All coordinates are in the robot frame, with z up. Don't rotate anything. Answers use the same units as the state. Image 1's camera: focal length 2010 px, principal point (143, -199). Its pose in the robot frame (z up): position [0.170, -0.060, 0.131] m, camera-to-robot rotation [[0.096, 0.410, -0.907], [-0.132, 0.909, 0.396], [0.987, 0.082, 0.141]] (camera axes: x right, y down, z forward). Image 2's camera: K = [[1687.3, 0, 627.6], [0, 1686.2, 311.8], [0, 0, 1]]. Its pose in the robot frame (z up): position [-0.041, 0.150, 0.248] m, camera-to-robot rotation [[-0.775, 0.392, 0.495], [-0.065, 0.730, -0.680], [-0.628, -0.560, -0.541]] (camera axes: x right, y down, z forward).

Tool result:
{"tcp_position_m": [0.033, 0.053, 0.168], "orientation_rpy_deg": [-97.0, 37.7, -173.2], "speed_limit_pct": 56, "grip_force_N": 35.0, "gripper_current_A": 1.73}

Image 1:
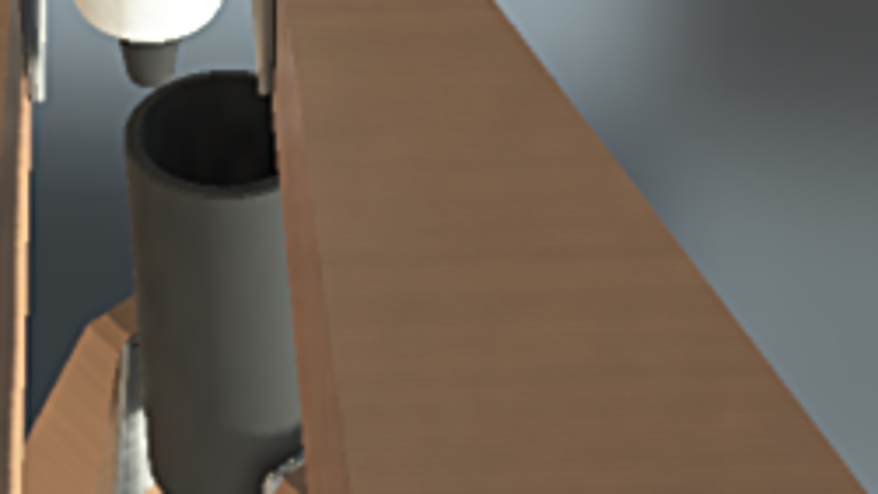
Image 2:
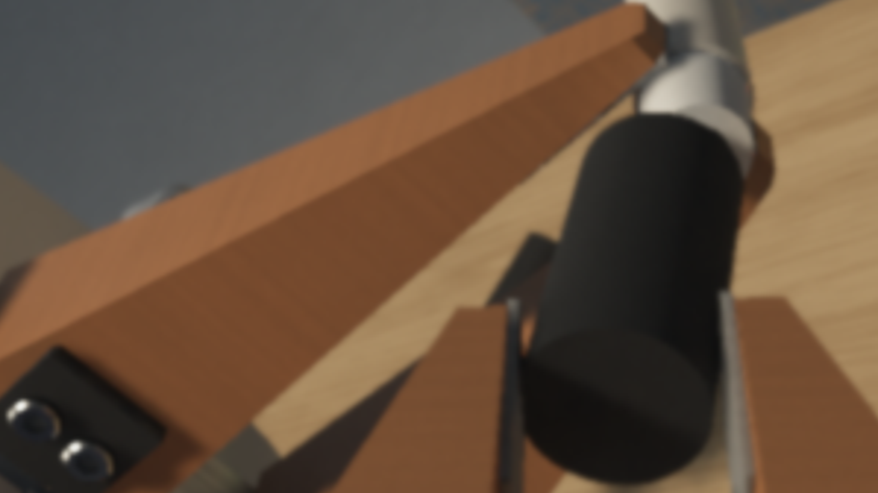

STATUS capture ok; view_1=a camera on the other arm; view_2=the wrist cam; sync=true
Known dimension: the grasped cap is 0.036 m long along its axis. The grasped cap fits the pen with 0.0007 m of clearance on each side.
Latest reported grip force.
35.0 N
